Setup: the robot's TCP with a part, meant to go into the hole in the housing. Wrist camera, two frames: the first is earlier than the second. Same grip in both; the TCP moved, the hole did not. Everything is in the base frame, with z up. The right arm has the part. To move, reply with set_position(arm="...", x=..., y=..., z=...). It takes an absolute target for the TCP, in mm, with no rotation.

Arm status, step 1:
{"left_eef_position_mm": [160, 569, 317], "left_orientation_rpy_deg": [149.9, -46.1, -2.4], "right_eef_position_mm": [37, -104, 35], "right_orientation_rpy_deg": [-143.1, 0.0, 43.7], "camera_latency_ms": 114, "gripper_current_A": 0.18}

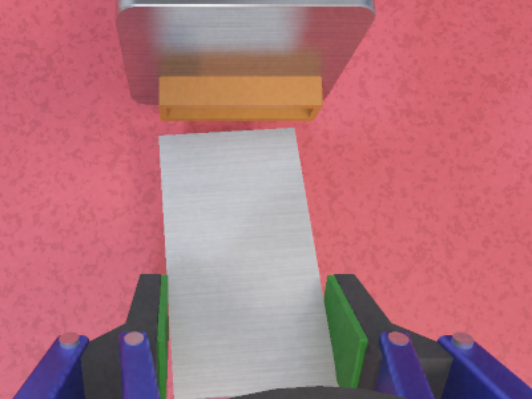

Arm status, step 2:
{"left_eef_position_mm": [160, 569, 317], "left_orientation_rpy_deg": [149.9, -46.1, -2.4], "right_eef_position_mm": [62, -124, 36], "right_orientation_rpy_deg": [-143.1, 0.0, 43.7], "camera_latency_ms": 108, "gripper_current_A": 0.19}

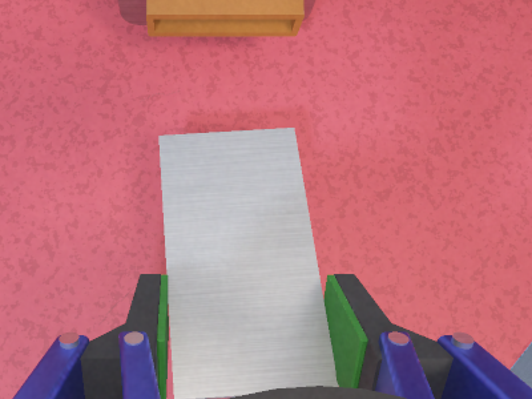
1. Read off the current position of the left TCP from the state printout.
[160, 569, 317]
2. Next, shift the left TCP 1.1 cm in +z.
set_position(arm="left", x=160, y=569, z=328)
